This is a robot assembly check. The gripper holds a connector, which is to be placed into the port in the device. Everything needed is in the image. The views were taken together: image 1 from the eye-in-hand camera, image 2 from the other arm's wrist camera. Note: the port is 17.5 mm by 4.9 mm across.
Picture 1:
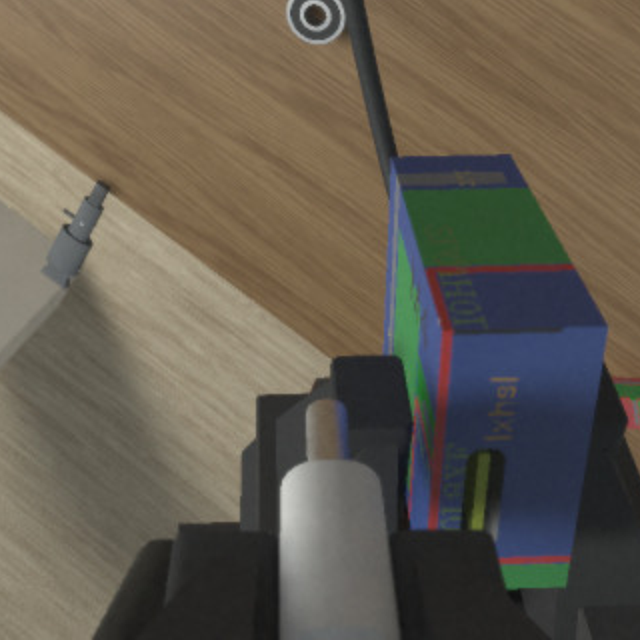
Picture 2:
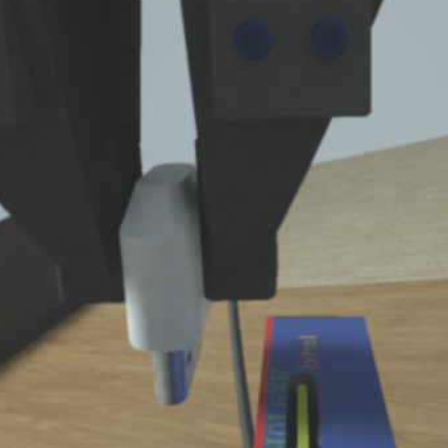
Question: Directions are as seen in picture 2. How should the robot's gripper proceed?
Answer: Shift the connector 18.4 mm right and 11.2 mm towards the camera. Then slide it straight in.

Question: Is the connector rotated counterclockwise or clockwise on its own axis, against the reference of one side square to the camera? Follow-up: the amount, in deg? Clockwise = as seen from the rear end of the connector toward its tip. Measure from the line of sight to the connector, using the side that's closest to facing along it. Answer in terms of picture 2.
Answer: 14° clockwise
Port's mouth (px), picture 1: (481, 501)
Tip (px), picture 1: (325, 453)
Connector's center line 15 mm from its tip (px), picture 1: (332, 574)
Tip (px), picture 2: (181, 371)
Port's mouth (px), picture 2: (302, 409)
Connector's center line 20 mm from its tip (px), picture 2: (173, 255)
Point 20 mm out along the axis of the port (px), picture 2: (302, 283)
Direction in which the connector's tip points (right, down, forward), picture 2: [0.02, 0.98, 0.20]
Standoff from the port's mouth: 0.2 mm
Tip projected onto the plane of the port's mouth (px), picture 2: (181, 372)
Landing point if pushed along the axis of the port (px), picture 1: (325, 451)
